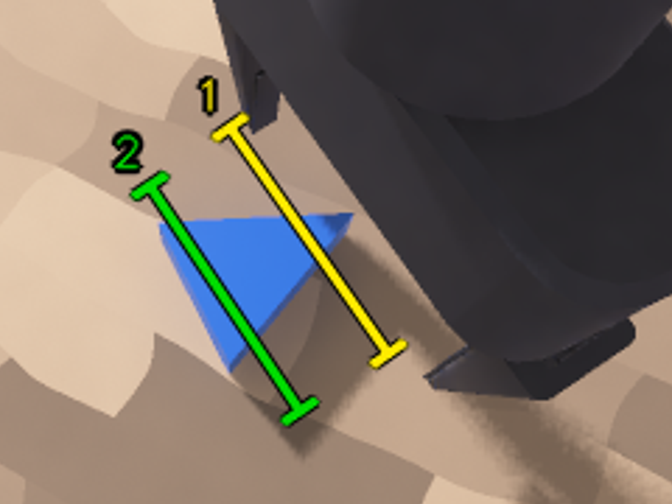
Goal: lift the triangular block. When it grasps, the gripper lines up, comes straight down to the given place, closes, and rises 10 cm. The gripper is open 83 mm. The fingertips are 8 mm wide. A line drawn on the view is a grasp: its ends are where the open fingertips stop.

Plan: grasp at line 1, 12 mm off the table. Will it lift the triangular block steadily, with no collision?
Yes
